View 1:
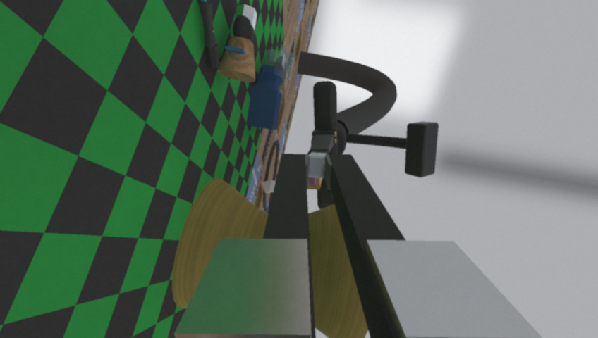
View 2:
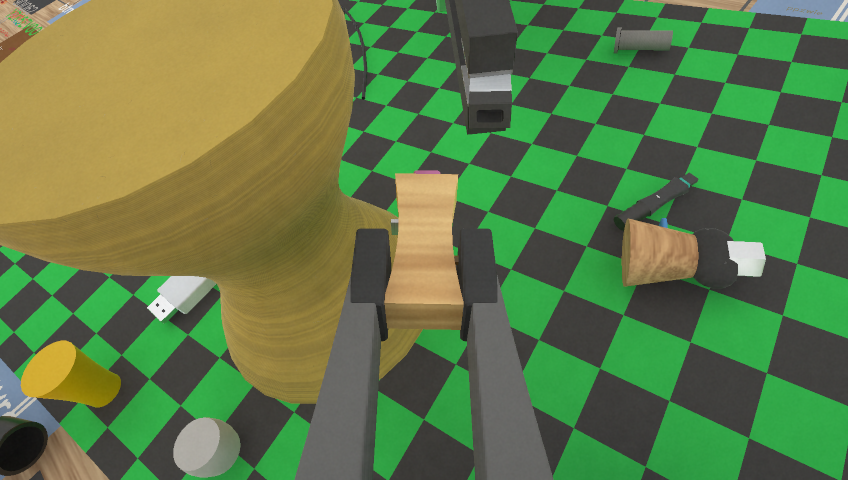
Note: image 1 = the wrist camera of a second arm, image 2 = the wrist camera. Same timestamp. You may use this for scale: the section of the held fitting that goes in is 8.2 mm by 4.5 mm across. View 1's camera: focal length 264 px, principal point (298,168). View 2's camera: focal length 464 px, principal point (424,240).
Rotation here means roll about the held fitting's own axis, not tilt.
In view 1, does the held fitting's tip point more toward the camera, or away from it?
toward

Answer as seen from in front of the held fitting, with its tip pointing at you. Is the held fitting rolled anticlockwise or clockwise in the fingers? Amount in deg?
0.0 degrees
